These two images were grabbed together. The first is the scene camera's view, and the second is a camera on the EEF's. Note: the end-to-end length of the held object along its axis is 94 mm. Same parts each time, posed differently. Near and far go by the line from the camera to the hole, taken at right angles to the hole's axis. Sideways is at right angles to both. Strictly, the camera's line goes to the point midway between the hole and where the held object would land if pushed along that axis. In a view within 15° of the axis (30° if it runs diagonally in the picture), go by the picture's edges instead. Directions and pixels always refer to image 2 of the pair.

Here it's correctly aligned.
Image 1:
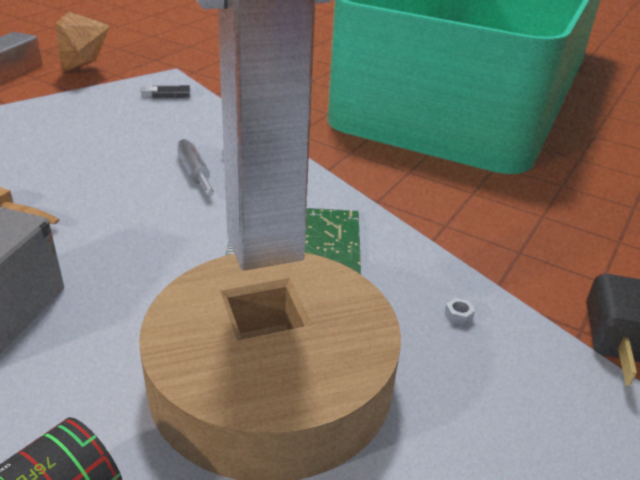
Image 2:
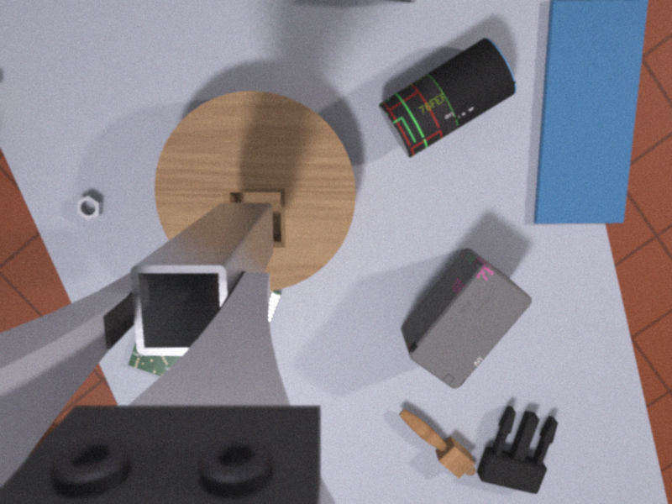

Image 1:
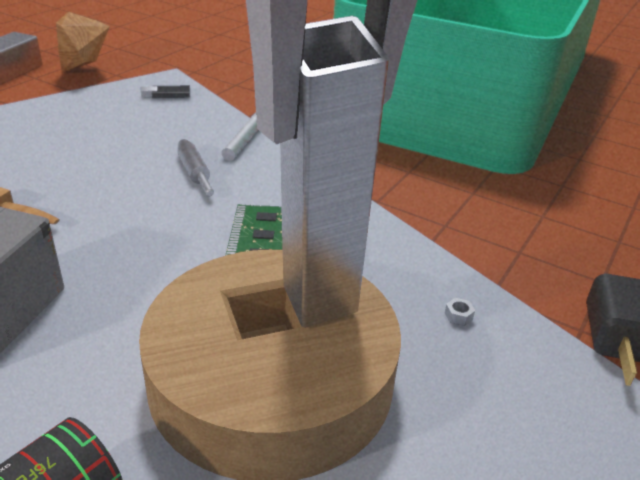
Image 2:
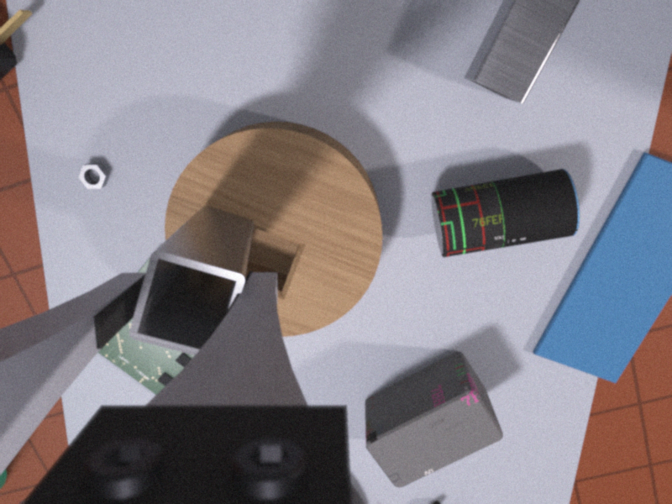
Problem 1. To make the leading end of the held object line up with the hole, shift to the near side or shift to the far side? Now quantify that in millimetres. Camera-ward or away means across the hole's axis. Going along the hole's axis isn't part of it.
Far side, 1.1 mm

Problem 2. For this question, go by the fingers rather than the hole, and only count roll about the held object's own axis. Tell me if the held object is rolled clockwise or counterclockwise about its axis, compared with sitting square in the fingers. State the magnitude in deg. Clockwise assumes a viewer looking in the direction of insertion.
Clockwise, 18°

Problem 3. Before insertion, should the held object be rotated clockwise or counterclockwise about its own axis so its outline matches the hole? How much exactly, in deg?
Clockwise, 2°

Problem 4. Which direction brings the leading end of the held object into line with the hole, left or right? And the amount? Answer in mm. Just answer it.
Right, 18.3 mm
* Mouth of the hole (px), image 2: x=264, y=261

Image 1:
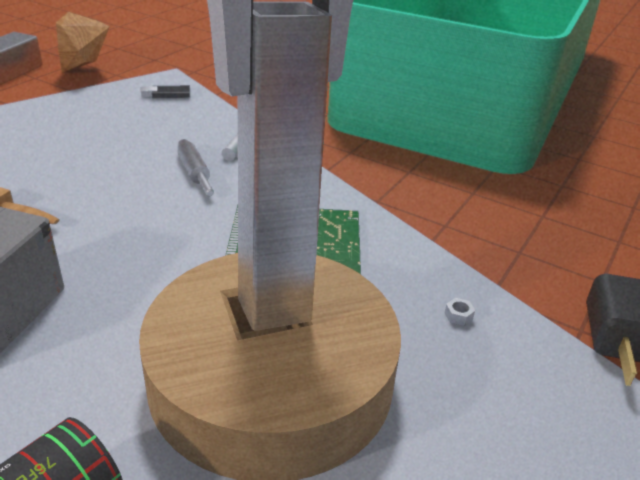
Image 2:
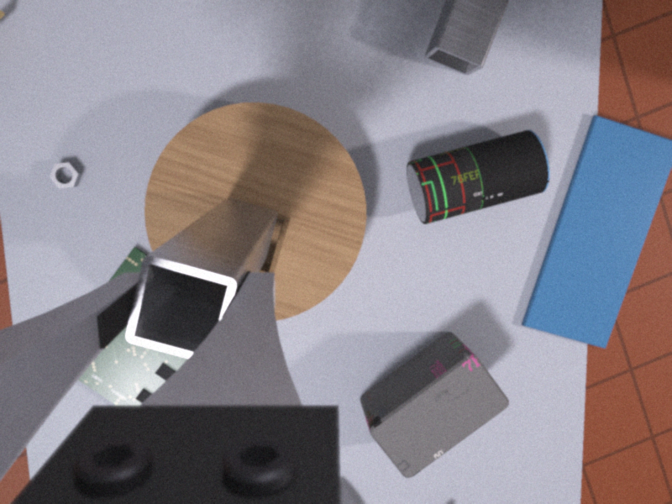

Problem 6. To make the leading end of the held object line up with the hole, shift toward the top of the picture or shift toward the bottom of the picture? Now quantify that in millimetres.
Down, 4.1 mm

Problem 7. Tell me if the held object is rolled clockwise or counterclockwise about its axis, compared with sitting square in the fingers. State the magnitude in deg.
Clockwise, 16°

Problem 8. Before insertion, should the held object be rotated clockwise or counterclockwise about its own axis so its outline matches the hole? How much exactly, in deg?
Clockwise, 1°

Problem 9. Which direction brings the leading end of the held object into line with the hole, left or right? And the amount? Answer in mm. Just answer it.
Right, 1.0 mm
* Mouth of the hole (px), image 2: x=249, y=239

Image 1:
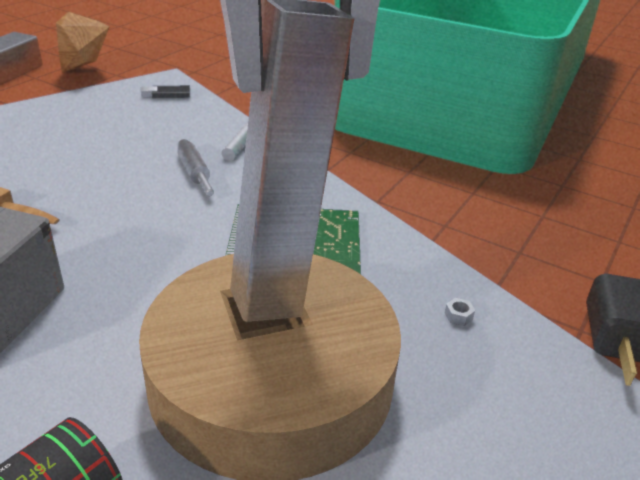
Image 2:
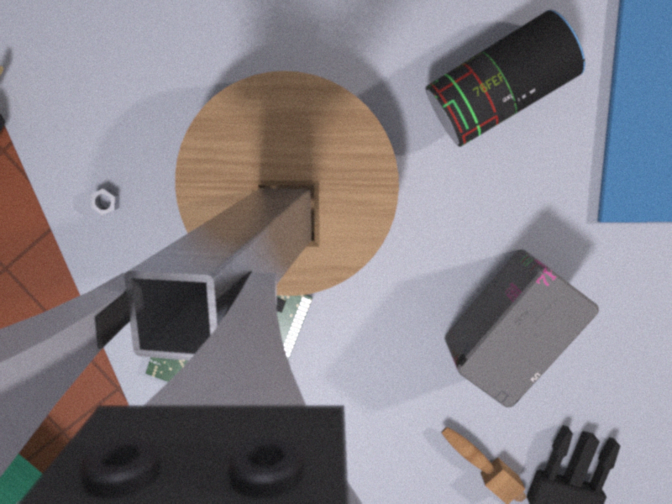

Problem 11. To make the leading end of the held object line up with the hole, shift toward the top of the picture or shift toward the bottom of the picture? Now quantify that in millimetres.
Up, 0.1 mm

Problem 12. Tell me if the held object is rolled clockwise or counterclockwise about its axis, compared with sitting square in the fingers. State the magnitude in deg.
0°

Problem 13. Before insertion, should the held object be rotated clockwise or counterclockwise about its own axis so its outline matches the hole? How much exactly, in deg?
0°

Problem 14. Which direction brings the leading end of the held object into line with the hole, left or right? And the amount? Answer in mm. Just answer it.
Right, 0.2 mm
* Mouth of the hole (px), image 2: x=285, y=214
